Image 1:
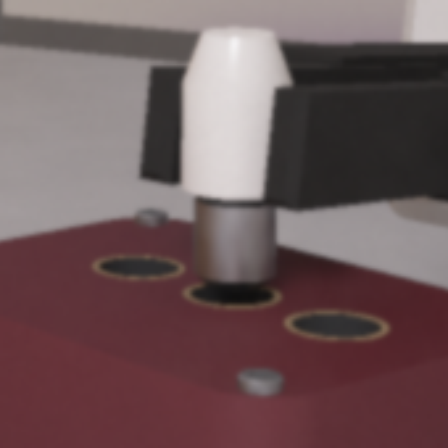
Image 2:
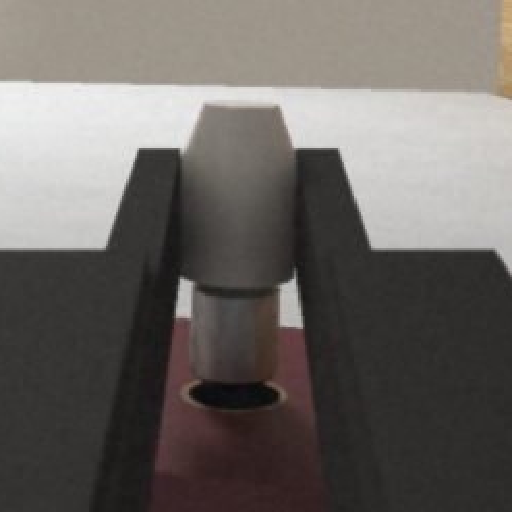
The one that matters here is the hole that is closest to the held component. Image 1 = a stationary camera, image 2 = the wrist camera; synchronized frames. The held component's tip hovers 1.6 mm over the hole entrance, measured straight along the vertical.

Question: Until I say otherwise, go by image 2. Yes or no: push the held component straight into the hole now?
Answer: Yes. It's lined up and straight, so push it straight in.
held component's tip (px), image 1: (234, 283)
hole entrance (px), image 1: (232, 294)
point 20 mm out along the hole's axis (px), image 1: (234, 157)
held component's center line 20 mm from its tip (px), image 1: (236, 145)
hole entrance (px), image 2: (234, 394)
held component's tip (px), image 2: (232, 381)
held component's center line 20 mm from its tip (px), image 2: (237, 227)
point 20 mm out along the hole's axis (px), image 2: (238, 240)
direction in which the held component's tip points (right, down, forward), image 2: [-0.03, 1.00, 0.02]
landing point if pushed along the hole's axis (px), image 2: (232, 394)
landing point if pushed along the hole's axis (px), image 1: (233, 295)
